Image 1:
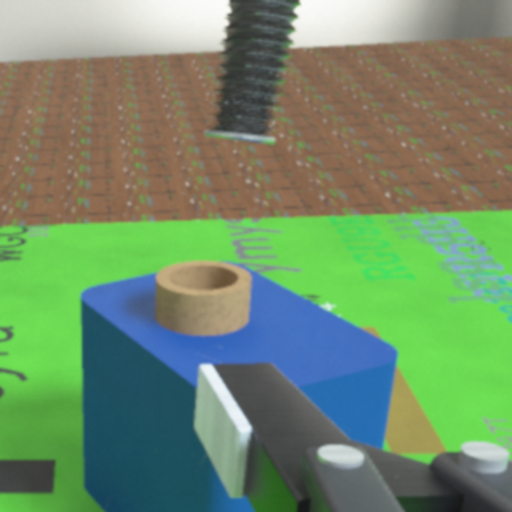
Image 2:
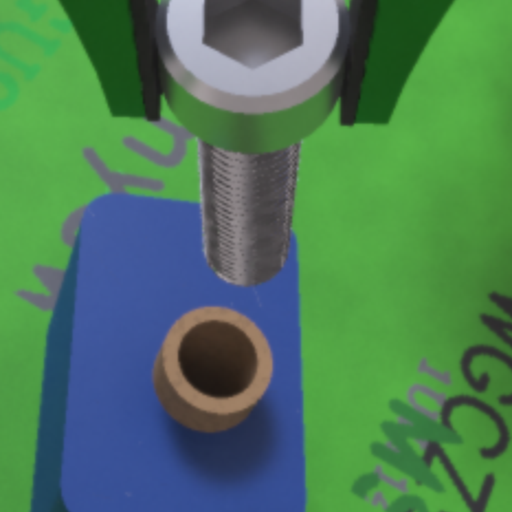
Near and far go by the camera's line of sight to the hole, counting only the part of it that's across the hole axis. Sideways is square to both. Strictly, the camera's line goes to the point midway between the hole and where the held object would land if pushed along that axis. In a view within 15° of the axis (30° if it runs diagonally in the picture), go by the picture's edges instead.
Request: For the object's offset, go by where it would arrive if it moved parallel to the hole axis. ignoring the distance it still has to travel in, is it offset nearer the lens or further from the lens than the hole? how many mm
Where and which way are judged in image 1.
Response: nearer the lens, 4.4 mm

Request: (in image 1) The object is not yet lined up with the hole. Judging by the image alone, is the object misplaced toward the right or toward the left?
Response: Toward the right

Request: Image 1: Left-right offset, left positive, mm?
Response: -6.4 mm

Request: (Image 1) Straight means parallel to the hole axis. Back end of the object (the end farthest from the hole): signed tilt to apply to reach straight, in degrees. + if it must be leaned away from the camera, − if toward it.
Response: -15°

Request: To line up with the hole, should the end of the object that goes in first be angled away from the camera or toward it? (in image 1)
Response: away

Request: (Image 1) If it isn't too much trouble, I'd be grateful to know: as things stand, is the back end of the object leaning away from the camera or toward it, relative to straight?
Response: Away

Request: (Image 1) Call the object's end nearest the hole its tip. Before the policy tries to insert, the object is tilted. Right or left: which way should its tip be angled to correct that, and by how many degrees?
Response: Right, 7 degrees

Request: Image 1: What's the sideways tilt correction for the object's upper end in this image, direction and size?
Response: Left, 7°
